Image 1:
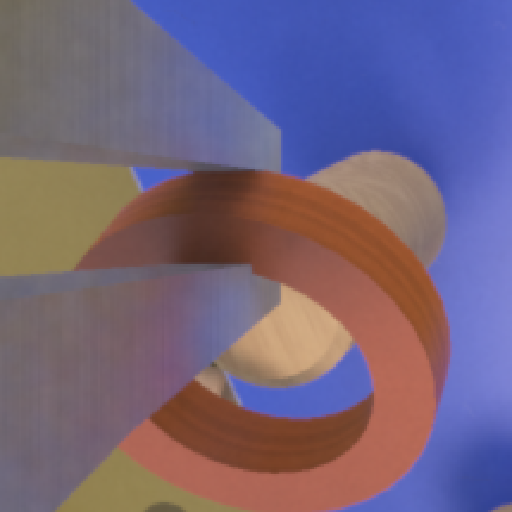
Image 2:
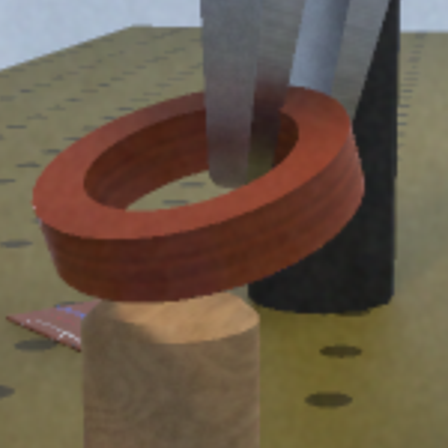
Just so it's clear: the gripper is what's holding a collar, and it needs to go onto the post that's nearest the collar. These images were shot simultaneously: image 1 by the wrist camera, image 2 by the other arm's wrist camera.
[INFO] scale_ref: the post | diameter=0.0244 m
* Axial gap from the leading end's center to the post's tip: 13 mm
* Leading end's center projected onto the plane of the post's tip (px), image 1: (309, 295)
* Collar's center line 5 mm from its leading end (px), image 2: (200, 184)
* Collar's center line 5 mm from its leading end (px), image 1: (258, 352)
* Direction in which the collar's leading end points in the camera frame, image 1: [0.12, -0.54, 0.84]
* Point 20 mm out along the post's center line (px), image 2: (168, 162)
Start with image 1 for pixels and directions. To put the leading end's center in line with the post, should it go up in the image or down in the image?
Down
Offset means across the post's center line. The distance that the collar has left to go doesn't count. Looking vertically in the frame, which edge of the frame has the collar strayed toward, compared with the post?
The top edge
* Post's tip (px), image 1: (263, 304)
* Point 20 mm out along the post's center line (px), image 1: (196, 353)
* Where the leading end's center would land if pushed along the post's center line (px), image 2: (210, 310)
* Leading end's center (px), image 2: (209, 216)
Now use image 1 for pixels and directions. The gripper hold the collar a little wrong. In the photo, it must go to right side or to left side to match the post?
Left side
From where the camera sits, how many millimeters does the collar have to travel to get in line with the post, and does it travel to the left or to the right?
6 mm, to the left
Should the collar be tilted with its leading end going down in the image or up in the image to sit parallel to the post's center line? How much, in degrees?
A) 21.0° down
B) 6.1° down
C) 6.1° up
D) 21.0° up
A
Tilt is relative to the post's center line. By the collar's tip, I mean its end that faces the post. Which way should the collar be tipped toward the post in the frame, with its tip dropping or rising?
dropping
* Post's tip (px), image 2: (170, 305)
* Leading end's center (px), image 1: (272, 324)
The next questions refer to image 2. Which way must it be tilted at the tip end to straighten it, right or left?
left
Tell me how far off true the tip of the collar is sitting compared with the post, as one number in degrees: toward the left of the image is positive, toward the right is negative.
-14.3°
